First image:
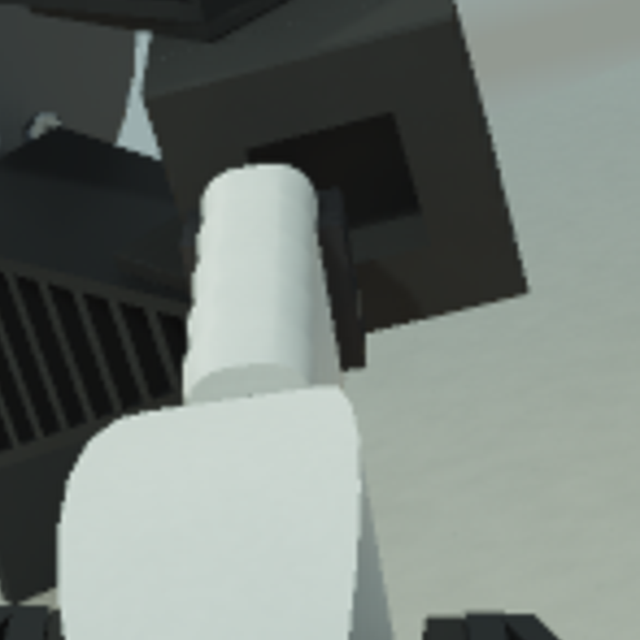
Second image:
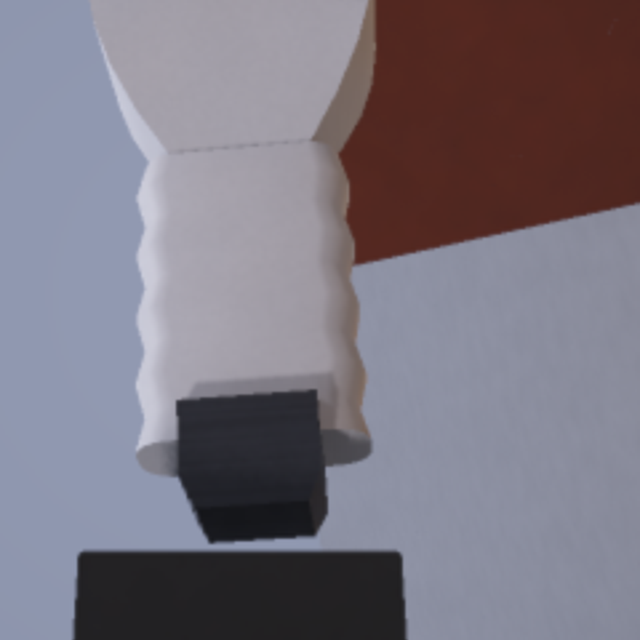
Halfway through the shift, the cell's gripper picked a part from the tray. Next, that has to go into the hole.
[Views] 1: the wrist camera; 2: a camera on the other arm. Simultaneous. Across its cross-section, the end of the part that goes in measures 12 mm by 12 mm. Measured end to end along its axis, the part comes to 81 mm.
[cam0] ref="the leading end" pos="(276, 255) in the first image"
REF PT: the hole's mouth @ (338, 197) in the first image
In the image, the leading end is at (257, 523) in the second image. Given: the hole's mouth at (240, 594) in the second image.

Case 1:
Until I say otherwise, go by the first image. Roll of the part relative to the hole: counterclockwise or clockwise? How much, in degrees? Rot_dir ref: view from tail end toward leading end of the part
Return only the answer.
6° clockwise

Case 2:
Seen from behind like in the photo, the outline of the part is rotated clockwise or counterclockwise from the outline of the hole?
clockwise
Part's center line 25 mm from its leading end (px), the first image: (271, 411)
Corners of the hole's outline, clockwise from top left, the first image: (244, 149), (393, 111), (431, 245), (285, 281)

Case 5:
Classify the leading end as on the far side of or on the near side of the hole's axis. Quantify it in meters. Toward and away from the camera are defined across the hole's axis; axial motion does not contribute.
0.0028 m to the far side

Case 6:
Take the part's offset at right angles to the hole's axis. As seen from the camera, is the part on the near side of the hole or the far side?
far
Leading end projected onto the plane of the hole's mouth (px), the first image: (276, 230)

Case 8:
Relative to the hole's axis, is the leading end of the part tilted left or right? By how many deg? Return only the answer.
1° right
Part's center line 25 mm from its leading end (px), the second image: (246, 269)

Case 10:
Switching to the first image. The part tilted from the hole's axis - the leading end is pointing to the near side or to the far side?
Far side
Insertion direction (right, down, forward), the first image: [0.00, -0.34, 0.94]
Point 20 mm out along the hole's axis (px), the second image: (240, 386)
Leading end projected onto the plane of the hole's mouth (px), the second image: (257, 575)
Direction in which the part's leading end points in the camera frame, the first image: [0.02, -0.32, 0.95]
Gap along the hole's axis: 0.0046 m
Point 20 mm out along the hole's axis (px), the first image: (345, 315)

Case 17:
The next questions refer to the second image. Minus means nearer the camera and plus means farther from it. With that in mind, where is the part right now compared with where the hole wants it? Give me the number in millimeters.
-5.5 mm

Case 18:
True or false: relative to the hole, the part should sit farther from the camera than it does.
True

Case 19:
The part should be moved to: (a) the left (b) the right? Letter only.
a

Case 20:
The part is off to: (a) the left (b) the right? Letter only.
b
